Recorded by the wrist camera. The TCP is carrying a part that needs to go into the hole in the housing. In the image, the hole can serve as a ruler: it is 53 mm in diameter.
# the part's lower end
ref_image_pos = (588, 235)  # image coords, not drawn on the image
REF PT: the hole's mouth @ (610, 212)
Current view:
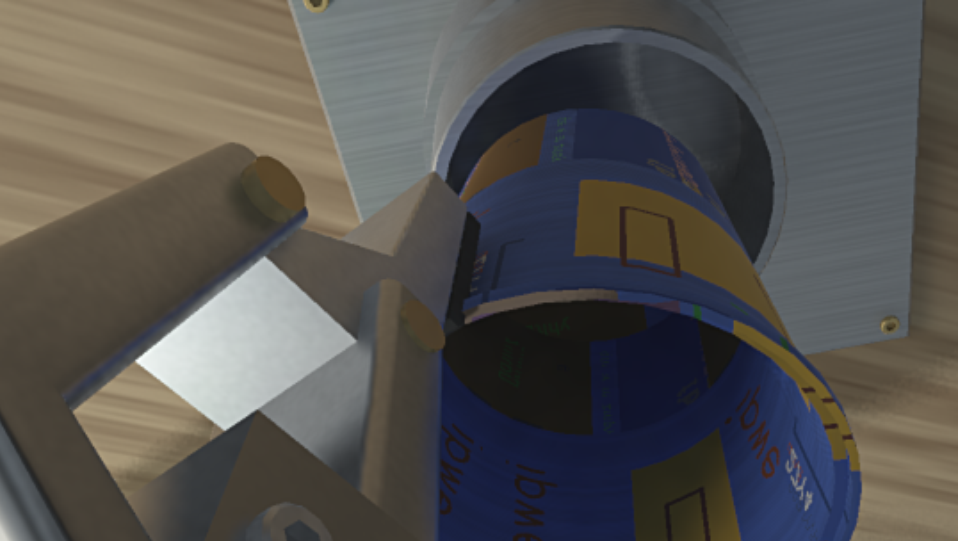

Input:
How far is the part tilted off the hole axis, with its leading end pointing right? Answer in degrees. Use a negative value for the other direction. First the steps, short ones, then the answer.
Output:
Leading end at (588, 235)
50 mm back along its center line: (588, 440)
If it were straight, that would be at (625, 423)
The difference has a component of 39.9 px left
At about 8.29 px/mm, that's 39.9 / 8.29 = 4.8 mm
Its tail end leans asin(4.8 / 50) = 6° that way, so its leading end points right
So: 6

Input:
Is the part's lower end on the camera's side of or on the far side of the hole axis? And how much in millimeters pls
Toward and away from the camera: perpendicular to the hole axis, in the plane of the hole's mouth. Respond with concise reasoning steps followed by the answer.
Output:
Leading end at (588, 235), hole at (610, 212)
Gap along the axis ≈ 2.2 mm
Pushed straight in, it lands at (587, 229)
Its miss has a component of 11.1 px away from the camera
Scale that way ≈ 5.7 px/mm
Offset = 11.1 / 5.7 = 1.9 mm
So: 1.9 mm to the far side

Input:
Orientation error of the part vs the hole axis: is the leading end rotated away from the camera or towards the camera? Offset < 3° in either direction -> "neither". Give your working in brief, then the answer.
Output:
If it were straight, the part would be seen about 27° from end-on
It's seen about 29° from end-on
Its tail end leans 29 - 27 = 2° away from the camera, so its leading end points towards the camera
So: neither

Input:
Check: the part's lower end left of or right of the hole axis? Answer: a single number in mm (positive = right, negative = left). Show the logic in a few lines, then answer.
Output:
Leading end at (588, 235), hole at (610, 212)
Gap along the axis ≈ 2.2 mm
Pushed straight in, it lands at (587, 229)
Its miss has a component of 26.4 px left
Scale that way ≈ 6.24 px/mm
Offset = 26.4 / 6.24 = 4.2 mm
So: -4.2
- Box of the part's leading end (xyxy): [457, 108, 719, 342]
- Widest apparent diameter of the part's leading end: 262 px
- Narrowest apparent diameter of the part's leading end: 233 px
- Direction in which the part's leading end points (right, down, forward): [-0.01, -0.64, 0.77]
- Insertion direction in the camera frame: [-0.10, -0.60, 0.79]
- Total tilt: 6°
